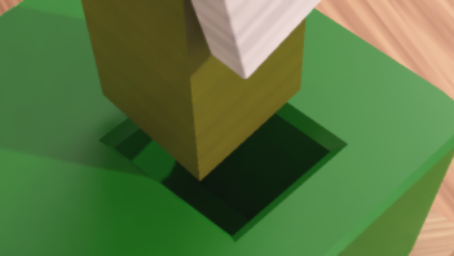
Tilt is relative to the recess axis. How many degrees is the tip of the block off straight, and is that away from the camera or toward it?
15°, away from the camera
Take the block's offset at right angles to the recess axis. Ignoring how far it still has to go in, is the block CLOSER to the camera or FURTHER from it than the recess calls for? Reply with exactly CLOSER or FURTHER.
FURTHER
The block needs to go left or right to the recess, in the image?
Right
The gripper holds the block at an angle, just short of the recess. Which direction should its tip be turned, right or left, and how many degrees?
Left, 7 degrees
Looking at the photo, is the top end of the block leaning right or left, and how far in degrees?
Left, 7°
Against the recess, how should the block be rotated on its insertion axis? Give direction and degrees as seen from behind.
Anticlockwise 4°
